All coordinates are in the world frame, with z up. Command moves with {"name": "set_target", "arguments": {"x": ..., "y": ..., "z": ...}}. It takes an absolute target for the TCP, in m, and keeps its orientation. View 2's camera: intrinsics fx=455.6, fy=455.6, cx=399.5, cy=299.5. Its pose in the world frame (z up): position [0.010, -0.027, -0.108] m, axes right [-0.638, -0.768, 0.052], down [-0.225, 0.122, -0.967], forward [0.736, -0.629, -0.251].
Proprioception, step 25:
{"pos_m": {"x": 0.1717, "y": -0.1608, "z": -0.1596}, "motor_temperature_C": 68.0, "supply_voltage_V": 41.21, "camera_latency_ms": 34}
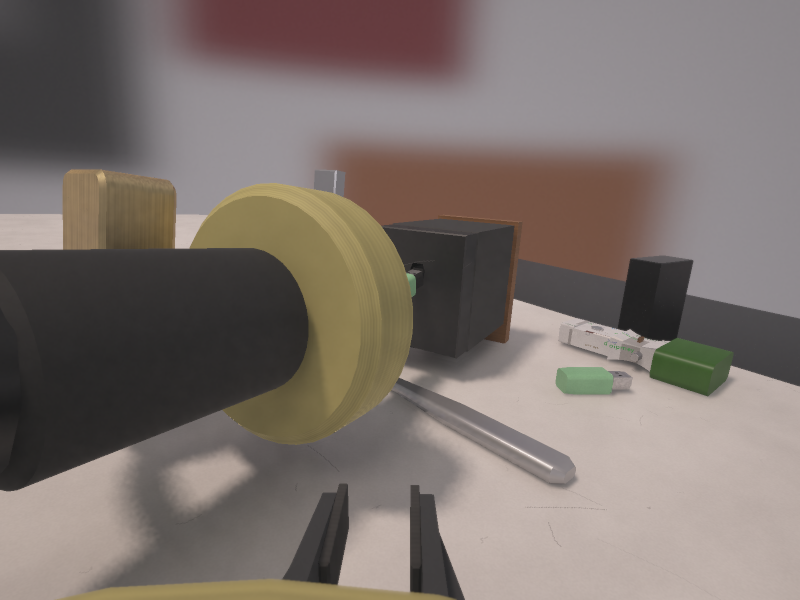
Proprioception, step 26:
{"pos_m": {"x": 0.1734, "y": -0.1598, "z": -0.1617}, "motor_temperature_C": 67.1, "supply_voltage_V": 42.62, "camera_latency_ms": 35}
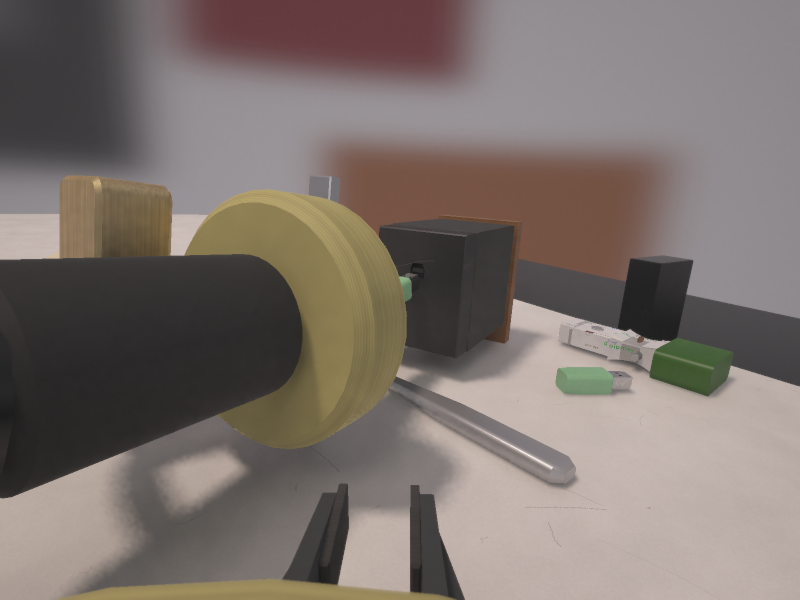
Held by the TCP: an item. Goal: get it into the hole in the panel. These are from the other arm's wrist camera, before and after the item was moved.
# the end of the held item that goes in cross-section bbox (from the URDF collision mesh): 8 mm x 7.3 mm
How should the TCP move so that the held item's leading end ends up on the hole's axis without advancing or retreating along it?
{"name": "set_target", "arguments": {"x": 0.1728, "y": -0.1600, "z": -0.1568}}

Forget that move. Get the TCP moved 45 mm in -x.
{"name": "set_target", "arguments": {"x": 0.1284, "y": -0.1598, "z": -0.1617}}

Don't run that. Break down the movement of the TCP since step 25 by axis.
{"x": 0.0017, "y": 0.0010, "z": -0.0021}
